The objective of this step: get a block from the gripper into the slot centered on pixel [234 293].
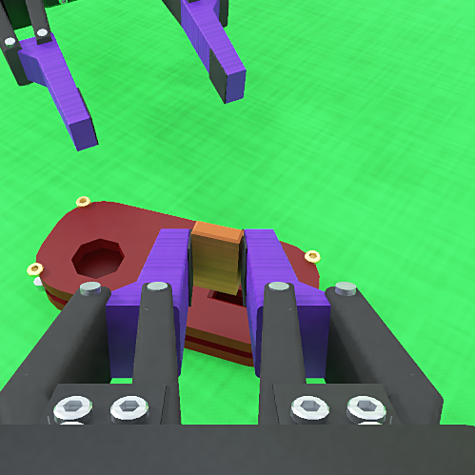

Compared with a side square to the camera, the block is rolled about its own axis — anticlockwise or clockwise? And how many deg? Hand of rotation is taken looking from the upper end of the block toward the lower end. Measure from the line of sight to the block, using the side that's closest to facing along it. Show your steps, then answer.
Across its lower end, its midline runs from (197, 280) to (236, 289)
Square to the camera, that would run from (196, 284) to (236, 285)
So it's rolled about 16° clockwise
Answer: Clockwise, 16 degrees

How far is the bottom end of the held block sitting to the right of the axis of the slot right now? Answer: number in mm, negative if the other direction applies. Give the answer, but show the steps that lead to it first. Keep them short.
Lower end at (216, 285), slot at (234, 293)
Gap along the axis ≈ 22.4 mm
Pushed straight in, it lands at (217, 322)
Its miss has a component of 16.9 px to the left
Scale that way ≈ 2.64 px/mm
Offset = 16.9 / 2.64 = 6.4 mm
Answer: -6.4

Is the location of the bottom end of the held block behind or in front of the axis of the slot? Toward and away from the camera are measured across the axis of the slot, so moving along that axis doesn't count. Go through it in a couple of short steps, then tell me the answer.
Lower end at (216, 285), slot at (234, 293)
Gap along the axis ≈ 22.4 mm
Pushed straight in, it lands at (217, 322)
Its miss has a component of 28.5 px toward the viewer
Scale that way ≈ 2.17 px/mm
Offset = 28.5 / 2.17 = 13.1 mm
Answer: In front

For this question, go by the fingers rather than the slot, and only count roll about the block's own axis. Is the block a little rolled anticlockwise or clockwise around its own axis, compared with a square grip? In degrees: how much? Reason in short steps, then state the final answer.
Across its lower end, its midline runs from (197, 280) to (236, 289)
Square in the fingers, that would run from (196, 285) to (236, 285)
So it's rolled about 17° clockwise
Answer: Clockwise, 17 degrees

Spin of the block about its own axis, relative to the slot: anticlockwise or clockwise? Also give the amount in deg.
Anticlockwise, 2 degrees
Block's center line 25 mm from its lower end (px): (217, 232)
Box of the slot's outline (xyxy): [211, 281, 257, 306]
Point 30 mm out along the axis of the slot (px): (236, 241)
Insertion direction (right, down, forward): [0.01, 0.65, 0.76]
